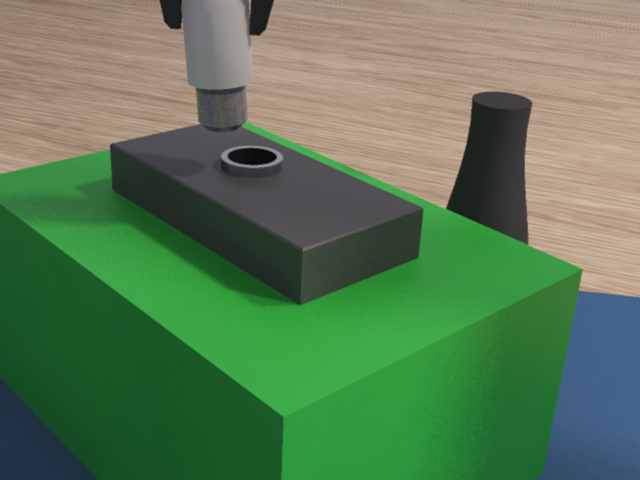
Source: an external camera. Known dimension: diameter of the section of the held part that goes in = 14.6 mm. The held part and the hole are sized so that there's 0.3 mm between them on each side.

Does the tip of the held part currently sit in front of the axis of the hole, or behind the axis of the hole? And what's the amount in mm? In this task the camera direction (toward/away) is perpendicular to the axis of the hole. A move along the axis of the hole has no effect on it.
In front, 3 mm
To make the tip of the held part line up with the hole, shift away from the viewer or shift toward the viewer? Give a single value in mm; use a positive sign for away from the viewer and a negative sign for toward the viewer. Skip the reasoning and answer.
3
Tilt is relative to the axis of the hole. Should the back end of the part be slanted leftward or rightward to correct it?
It should be slanted rightward.
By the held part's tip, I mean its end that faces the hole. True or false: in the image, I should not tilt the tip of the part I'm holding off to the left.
False
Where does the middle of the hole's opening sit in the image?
(252, 156)
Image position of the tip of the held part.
(223, 126)
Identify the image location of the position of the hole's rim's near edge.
(252, 165)
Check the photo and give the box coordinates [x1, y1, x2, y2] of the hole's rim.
[227, 147, 277, 165]
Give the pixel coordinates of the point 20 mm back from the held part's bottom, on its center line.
(219, 59)
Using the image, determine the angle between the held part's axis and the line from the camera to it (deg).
72°
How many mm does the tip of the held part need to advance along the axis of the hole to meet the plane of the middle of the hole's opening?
11 mm
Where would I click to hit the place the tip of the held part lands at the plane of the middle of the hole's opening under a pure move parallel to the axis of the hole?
(223, 160)
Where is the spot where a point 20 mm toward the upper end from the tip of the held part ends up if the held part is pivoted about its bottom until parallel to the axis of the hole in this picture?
(223, 60)
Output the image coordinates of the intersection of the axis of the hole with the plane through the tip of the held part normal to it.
(252, 123)
